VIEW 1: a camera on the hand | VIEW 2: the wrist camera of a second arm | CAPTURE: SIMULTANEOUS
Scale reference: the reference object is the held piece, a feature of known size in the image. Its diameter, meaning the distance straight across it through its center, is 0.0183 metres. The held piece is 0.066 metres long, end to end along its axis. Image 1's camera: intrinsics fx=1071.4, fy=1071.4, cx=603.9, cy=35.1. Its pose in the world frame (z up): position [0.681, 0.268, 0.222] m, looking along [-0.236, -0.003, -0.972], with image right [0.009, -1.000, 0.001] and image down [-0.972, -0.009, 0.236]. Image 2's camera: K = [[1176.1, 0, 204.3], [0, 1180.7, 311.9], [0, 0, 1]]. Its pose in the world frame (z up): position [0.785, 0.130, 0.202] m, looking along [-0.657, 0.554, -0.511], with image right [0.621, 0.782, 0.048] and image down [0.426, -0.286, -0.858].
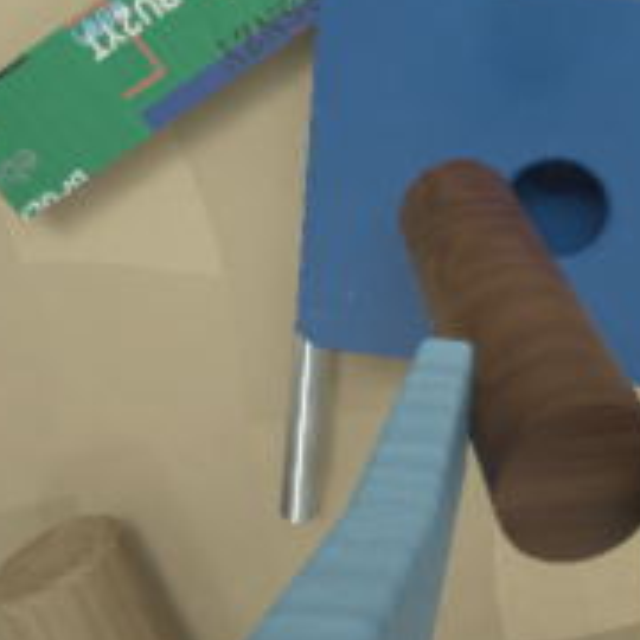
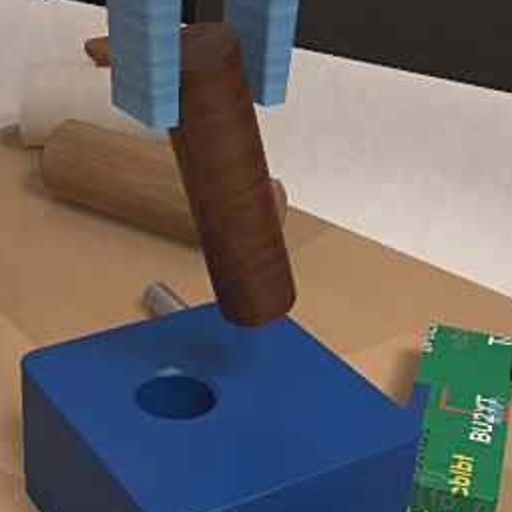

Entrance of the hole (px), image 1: (555, 212)
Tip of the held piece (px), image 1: (457, 213)
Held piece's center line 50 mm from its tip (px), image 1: (542, 394)
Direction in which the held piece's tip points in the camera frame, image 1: [-0.32, -0.26, 0.91]
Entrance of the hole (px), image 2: (175, 393)
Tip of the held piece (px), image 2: (257, 300)
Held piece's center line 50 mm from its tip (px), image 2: (209, 115)
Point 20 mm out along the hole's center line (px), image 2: (178, 321)
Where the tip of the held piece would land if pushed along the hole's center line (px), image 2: (249, 395)
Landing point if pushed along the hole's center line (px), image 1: (476, 154)
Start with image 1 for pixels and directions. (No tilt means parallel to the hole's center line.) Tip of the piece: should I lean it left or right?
Right.
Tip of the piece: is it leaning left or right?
Left.
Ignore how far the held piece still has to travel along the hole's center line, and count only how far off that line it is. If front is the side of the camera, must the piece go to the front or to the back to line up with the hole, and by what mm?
To the back, 7.9 mm.
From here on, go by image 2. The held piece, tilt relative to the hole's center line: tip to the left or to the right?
Right
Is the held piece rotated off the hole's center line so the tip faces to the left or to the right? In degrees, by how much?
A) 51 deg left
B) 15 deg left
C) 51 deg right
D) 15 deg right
D
